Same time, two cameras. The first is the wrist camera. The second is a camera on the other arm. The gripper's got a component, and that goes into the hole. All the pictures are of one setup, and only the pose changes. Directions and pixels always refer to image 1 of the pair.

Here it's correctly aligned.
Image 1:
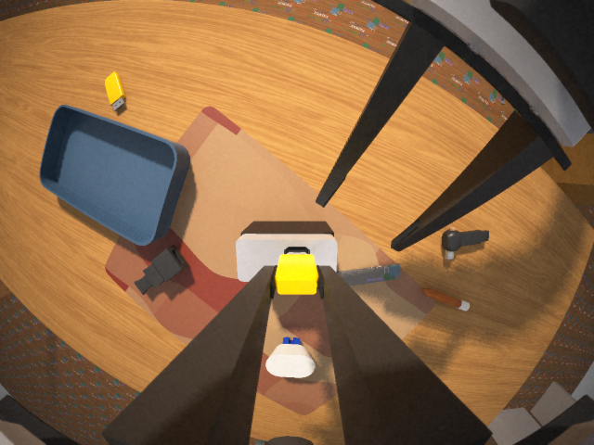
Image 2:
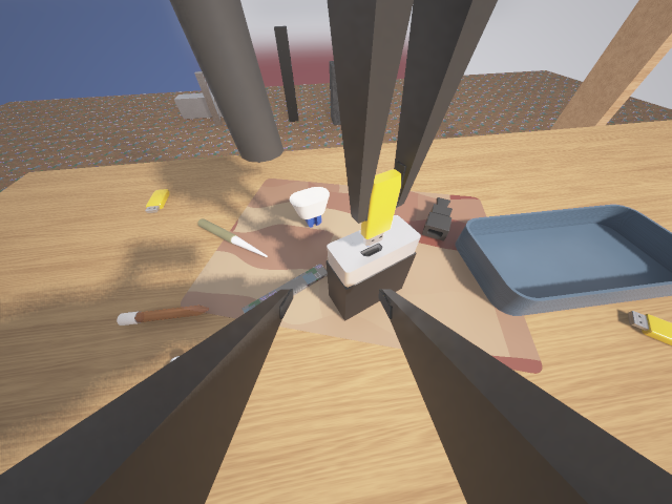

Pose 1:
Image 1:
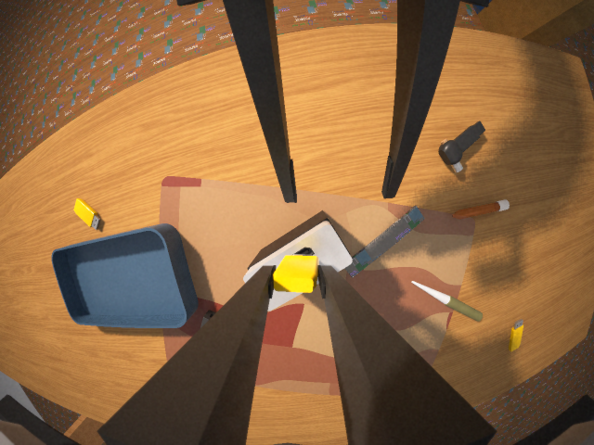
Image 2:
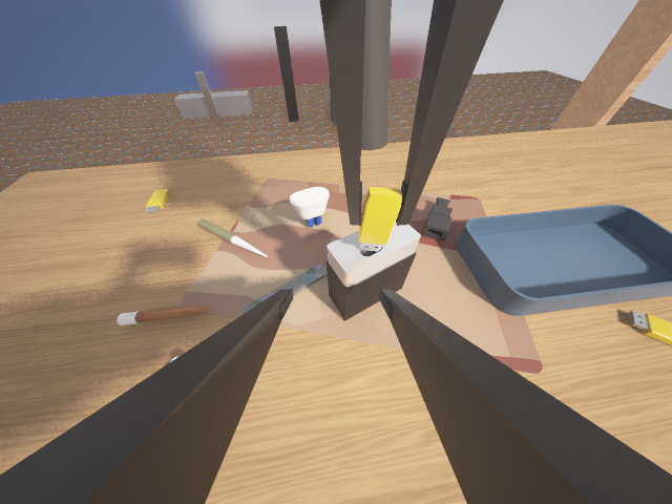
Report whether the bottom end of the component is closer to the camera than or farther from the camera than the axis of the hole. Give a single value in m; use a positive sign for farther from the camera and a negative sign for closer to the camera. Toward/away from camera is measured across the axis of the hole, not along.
0.000
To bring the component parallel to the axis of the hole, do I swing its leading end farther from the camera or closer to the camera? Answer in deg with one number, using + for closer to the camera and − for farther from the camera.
1
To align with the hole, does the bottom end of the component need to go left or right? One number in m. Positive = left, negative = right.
0.002
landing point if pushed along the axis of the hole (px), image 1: (302, 257)

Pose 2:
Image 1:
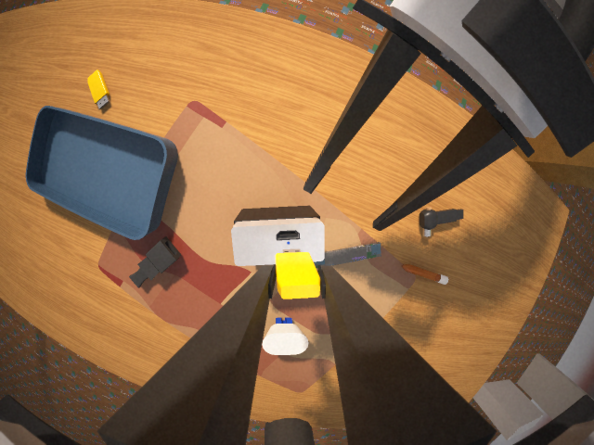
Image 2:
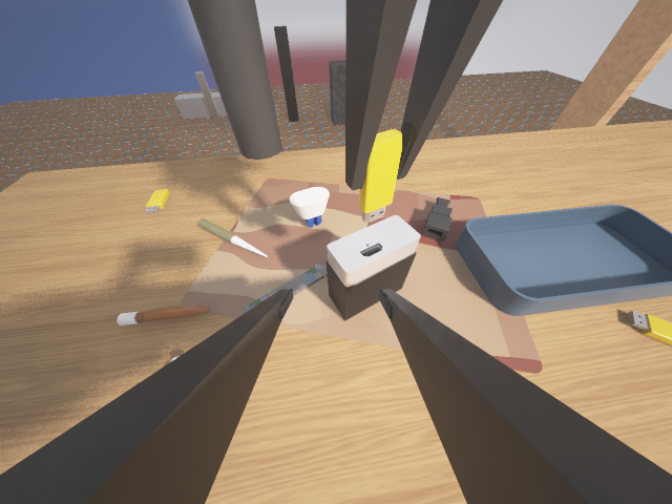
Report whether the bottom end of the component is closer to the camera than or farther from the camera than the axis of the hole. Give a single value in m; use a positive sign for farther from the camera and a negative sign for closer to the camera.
0.003
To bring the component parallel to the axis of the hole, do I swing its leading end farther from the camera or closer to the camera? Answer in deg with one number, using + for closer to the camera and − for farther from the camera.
-2
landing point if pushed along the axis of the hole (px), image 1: (288, 239)

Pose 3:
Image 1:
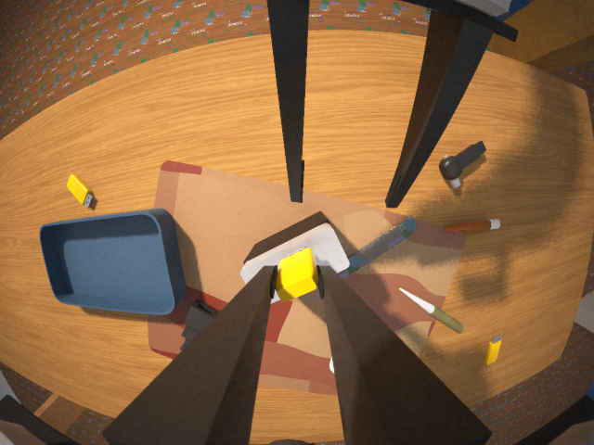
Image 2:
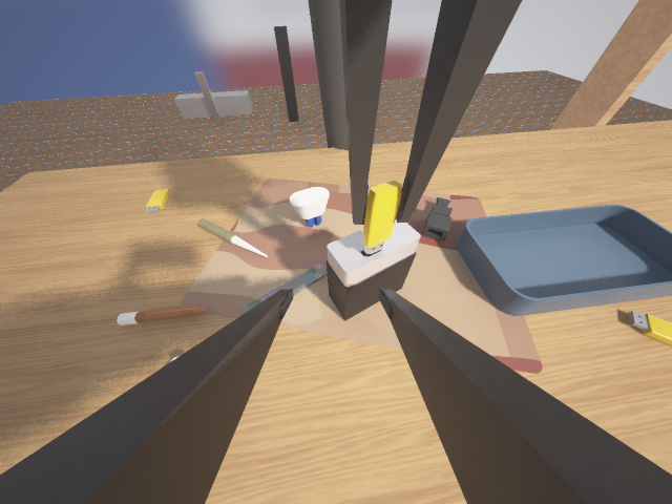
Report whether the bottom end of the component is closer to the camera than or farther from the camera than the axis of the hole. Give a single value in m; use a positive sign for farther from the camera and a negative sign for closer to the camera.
-0.002
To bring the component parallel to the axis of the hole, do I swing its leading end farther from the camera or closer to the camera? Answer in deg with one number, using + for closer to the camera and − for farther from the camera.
-3
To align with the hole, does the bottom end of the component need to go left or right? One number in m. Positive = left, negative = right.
-0.001
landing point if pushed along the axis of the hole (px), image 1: (297, 252)
